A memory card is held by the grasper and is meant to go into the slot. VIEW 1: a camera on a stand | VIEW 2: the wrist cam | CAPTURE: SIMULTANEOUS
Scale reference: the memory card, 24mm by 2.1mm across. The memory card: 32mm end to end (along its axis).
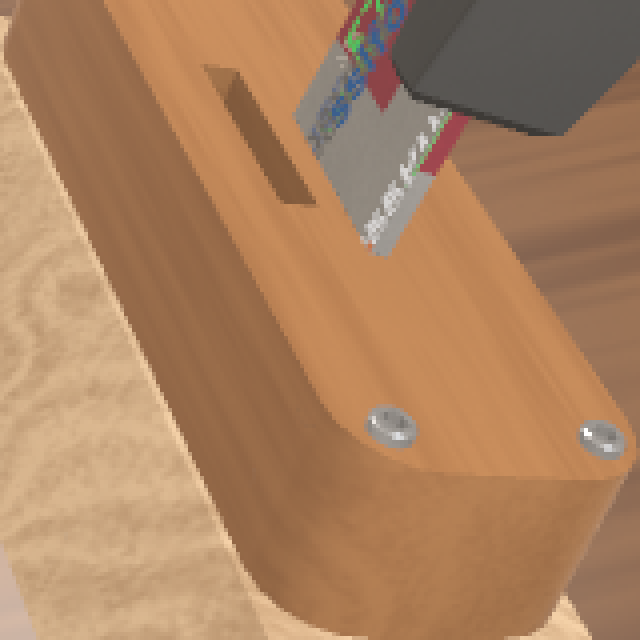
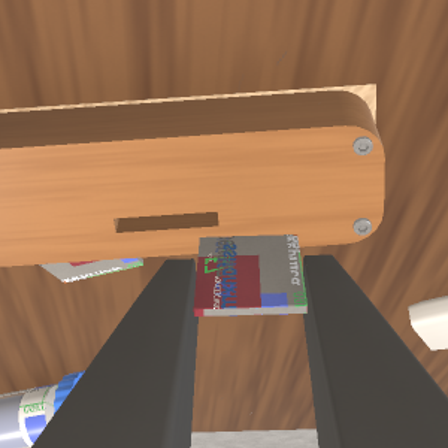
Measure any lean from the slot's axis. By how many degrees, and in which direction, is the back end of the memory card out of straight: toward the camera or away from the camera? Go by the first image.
4°, away from the camera
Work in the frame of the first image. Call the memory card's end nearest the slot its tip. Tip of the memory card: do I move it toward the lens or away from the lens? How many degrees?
Away from the lens, 4°
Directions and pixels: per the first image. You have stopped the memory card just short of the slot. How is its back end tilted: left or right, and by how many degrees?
Right, 6°
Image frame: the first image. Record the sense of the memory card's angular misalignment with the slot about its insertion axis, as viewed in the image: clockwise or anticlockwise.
clockwise
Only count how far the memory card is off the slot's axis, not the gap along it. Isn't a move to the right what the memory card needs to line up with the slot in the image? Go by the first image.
No
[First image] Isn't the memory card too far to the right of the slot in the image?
Yes
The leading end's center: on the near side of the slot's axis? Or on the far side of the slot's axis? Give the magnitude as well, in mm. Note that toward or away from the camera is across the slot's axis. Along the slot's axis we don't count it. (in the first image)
near side, 18 mm
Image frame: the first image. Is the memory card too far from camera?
No
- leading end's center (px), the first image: (337, 185)
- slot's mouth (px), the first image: (258, 133)
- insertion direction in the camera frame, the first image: [-0.40, 0.80, 0.44]
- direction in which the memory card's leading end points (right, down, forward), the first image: [-0.49, 0.79, 0.37]
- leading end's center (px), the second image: (248, 239)
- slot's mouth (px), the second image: (166, 222)
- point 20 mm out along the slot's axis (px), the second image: (160, 270)
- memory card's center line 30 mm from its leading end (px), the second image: (250, 306)
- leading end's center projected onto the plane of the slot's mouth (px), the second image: (248, 222)
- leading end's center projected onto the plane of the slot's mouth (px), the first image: (310, 246)
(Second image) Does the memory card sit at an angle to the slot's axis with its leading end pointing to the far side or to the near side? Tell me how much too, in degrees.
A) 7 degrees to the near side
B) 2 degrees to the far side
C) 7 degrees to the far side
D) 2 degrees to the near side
C
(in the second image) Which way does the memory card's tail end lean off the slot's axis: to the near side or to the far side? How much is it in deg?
near side, 7 degrees
